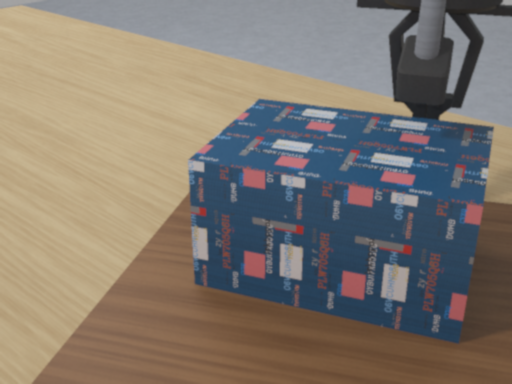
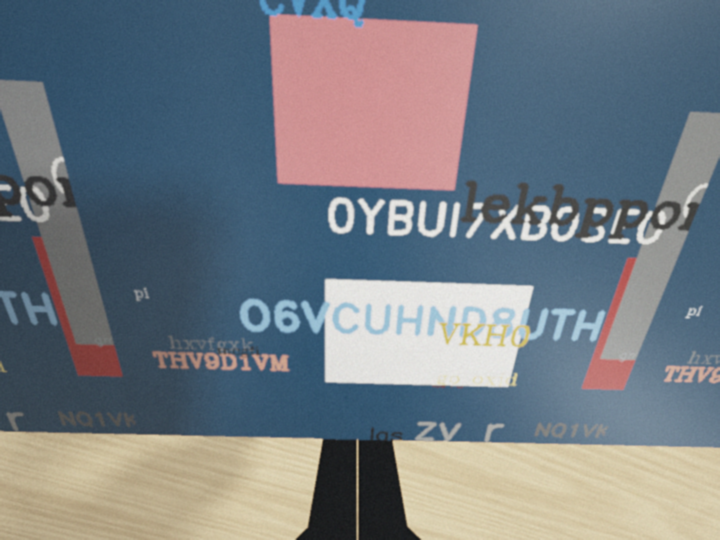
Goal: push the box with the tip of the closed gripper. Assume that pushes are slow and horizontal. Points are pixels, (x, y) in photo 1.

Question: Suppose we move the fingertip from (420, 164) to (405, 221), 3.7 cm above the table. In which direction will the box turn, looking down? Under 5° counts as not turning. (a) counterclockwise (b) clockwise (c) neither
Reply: b
